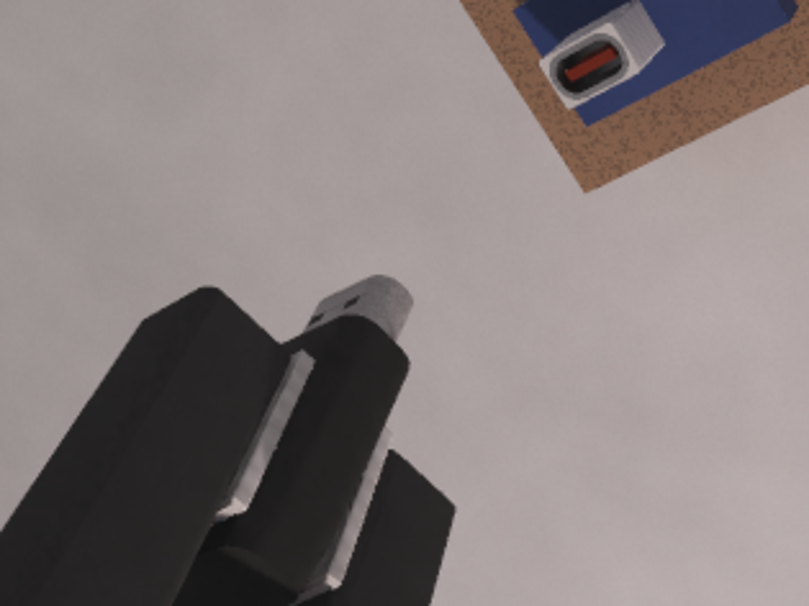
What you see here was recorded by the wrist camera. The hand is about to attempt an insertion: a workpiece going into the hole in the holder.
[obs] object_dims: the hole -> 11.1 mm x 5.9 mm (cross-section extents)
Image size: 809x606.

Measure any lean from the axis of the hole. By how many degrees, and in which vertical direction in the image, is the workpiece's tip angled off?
12° up
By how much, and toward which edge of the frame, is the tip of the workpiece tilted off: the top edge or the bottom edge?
12° toward the top edge
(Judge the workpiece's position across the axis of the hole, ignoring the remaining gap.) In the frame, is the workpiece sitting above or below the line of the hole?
Below
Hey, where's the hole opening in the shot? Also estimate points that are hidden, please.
(588, 66)
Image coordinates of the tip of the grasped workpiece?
(366, 304)
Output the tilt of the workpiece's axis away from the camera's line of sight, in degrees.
48 deg
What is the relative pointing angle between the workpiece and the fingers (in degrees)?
6 deg
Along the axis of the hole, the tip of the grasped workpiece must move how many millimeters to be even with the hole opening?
66 mm
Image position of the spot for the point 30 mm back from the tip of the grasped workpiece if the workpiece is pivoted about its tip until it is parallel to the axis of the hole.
(173, 496)
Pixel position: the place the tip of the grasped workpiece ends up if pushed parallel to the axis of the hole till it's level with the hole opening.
(583, 87)
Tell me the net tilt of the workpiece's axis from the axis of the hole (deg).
14 deg
